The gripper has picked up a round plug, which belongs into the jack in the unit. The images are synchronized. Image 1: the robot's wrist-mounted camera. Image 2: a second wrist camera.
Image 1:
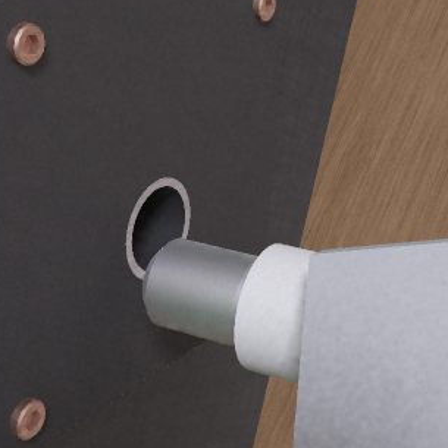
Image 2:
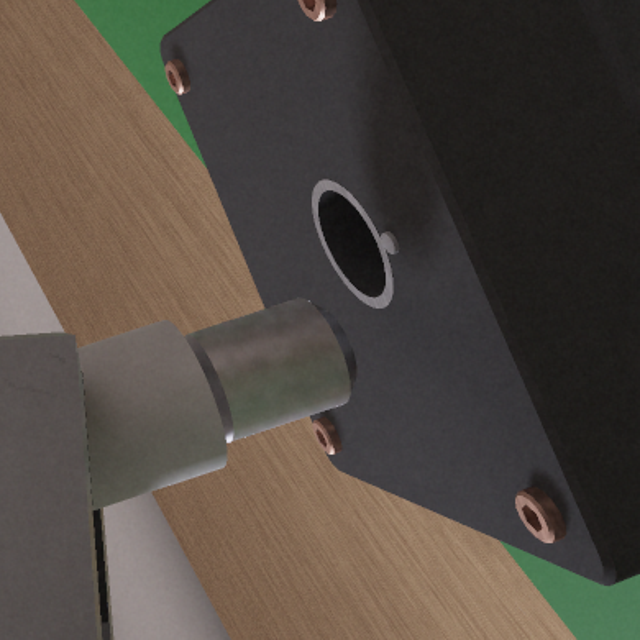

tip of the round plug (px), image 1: [160, 278]
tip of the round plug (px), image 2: [335, 345]
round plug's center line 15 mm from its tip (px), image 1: [274, 308]
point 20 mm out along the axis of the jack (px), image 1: [298, 264]
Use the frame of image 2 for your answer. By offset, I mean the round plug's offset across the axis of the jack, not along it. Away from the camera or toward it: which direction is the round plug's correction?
Away from the camera.
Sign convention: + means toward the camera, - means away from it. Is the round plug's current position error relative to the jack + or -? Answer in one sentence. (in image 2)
The error is +.
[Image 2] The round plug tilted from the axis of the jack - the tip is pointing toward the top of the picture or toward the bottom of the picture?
down
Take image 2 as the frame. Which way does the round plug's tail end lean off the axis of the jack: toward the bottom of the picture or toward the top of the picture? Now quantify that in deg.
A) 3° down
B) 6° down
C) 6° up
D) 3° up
D
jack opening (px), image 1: [159, 228]
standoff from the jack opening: 0.6 cm
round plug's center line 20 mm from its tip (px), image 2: [129, 413]
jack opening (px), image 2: [351, 243]
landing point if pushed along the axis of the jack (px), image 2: [396, 321]
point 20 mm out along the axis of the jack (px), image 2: [156, 319]
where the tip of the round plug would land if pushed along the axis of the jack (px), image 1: [118, 267]
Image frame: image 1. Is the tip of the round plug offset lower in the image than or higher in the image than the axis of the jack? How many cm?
lower, 0.6 cm
